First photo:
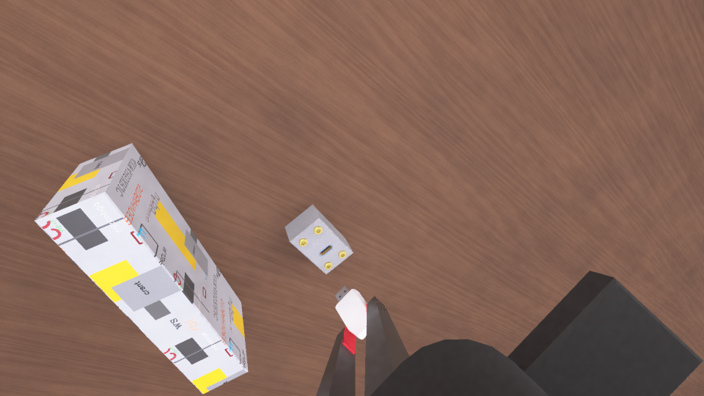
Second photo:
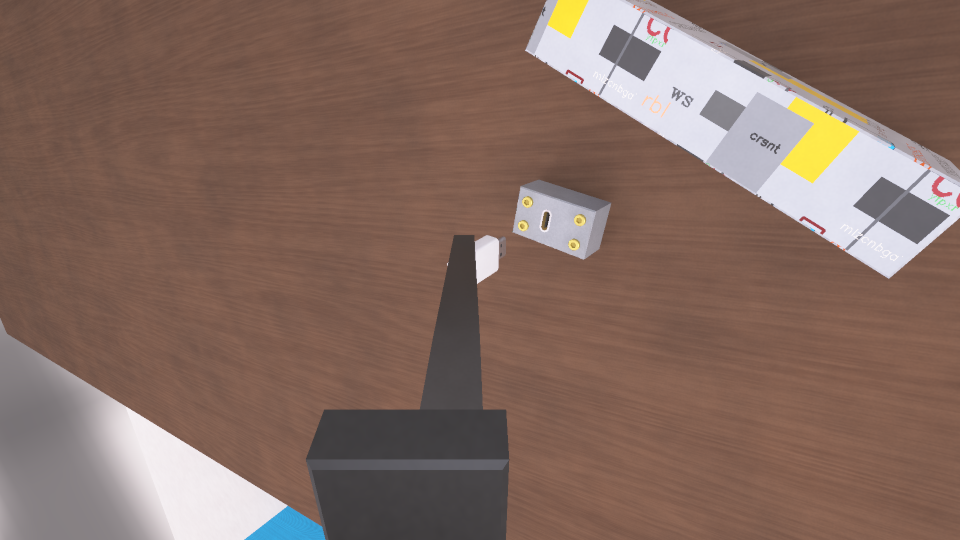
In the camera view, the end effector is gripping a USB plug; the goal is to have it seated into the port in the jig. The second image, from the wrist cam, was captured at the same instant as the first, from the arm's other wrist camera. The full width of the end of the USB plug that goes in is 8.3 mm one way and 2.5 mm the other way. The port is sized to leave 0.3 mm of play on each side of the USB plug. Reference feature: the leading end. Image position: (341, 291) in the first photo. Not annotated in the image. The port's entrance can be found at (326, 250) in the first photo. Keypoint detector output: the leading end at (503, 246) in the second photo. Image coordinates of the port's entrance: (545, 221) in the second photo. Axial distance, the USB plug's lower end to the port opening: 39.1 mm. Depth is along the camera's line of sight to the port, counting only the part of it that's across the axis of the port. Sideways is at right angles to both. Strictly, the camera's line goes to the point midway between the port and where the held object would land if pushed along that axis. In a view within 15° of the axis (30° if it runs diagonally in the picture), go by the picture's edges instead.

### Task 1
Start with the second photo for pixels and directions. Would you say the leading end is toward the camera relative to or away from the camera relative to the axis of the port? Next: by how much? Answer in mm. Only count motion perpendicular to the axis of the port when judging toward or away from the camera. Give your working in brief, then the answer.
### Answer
The second photo: leading end at (503, 246), port at (545, 221)
The first photo: leading end at (341, 291), port at (326, 250)
Let g be the gap along the axis, d the offset away from the second photo's camera, and s the offset downward in the second photo
s ≈ 1.4 mm
In the second photo it looks 18.1 mm out along the axis: 0.52 g + 0.85 d - 0.01 s = 18.1
In the first photo it looks -1.5 mm across the axis (right is positive): 0.86 d + 0.51 s = -1.5
Solving: g = 39.0 mm, d = -2.6 mm
So: toward, 2.6 mm
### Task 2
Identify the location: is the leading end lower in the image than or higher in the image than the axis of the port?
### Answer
lower
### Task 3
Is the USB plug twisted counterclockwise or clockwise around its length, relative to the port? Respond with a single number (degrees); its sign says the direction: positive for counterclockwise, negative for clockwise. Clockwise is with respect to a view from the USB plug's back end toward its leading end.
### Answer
5
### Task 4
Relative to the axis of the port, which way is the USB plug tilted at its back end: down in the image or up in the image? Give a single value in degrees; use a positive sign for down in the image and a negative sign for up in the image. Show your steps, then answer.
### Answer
Leading end at (503, 246)
10 mm back along its center line: (487, 255)
If it were straight, that would be at (488, 253)
The difference has a component of 1.4 px down in the image
At about 2.76 px/mm, that's 1.4 / 2.76 = 0.5 mm
Its back end leans asin(0.5 / 10) = 3° that way, so its leading end points up in the image
So: 3
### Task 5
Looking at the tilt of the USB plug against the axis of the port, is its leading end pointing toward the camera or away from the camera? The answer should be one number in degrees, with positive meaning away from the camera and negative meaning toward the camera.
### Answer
-6
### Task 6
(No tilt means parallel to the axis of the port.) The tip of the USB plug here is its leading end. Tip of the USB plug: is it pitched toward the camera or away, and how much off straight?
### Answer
Toward, 6°
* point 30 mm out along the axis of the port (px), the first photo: (340, 281)
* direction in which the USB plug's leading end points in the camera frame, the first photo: [-0.42, -0.41, 0.81]
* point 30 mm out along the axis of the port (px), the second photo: (509, 238)
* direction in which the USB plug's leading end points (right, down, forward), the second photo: [0.62, -0.39, 0.69]
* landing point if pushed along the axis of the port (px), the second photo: (551, 221)
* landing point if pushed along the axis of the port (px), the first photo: (322, 248)
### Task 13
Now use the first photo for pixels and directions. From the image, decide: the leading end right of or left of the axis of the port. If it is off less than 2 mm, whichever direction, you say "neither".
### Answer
neither
